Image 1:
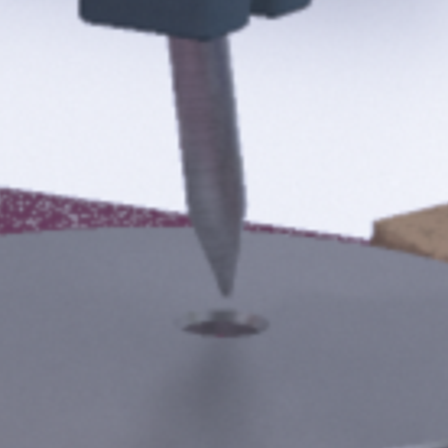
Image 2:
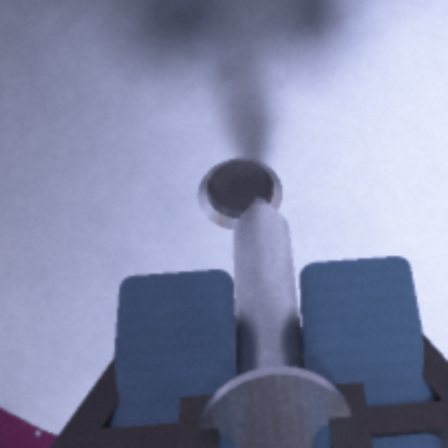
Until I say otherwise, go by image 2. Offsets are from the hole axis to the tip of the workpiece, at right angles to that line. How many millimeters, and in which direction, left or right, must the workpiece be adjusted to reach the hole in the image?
1.5 mm, left
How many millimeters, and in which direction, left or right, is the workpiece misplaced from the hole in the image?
1.5 mm, right
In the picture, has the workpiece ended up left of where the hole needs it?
No
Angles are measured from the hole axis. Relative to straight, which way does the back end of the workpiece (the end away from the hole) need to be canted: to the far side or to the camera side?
Far side
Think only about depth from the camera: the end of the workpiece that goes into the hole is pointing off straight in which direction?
Away from the camera
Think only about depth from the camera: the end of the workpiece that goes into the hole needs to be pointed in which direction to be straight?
Toward the camera
